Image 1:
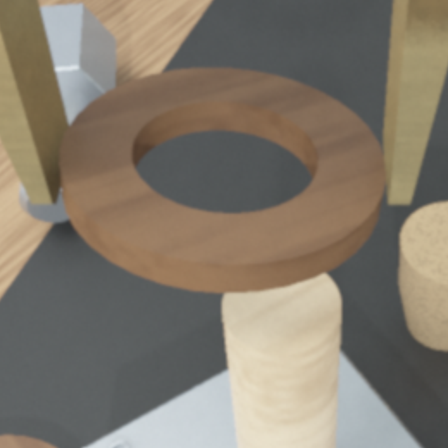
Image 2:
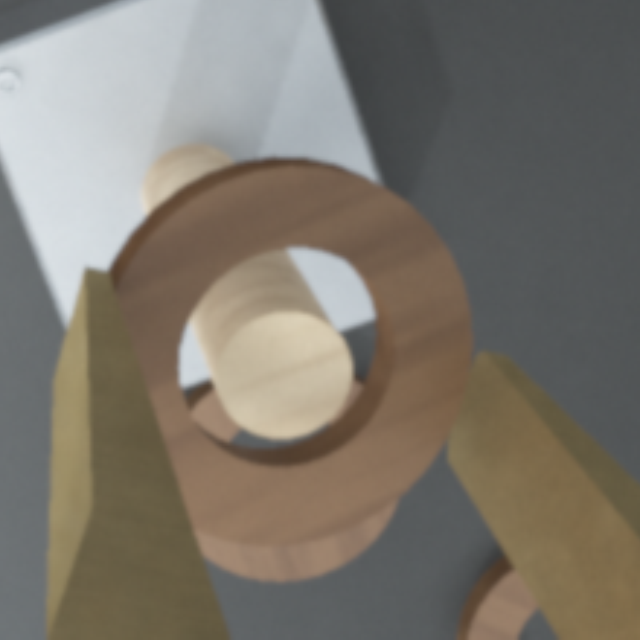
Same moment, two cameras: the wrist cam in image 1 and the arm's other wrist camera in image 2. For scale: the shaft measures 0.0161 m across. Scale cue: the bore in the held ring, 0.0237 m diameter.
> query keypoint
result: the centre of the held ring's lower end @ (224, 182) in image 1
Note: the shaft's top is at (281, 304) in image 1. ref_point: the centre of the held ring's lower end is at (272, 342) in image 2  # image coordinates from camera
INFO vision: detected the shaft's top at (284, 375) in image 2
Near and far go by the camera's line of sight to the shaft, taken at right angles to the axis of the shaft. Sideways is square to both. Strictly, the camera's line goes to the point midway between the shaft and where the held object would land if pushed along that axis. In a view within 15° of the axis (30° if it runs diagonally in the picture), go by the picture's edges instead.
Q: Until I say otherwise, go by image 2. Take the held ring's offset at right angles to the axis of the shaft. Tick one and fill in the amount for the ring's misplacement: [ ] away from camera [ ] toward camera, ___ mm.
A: Toward camera, 12 mm
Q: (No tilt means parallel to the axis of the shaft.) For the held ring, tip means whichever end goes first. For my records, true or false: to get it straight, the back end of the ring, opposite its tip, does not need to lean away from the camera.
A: False
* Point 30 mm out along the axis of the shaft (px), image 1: (275, 140)
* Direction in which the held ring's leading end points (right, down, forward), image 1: [-0.10, 0.76, 0.65]
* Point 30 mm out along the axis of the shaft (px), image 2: (355, 516)
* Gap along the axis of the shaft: 14 mm
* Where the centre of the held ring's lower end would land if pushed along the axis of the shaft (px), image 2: (245, 289)
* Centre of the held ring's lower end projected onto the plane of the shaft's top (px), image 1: (231, 251)
